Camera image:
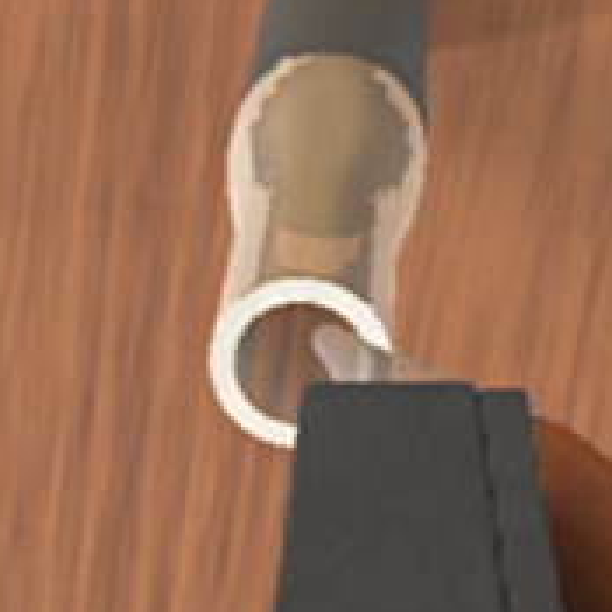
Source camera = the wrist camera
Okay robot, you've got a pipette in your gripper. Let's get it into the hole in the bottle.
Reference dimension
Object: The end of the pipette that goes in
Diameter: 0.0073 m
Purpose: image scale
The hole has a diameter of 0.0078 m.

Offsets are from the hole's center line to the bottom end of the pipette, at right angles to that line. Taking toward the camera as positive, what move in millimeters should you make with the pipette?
-7 mm
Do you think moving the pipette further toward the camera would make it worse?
Yes
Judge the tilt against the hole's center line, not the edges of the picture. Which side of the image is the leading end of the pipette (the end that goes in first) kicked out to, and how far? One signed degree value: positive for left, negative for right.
31°
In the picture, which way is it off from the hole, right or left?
right
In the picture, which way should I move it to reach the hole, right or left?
left
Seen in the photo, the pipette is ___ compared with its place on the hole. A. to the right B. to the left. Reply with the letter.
A
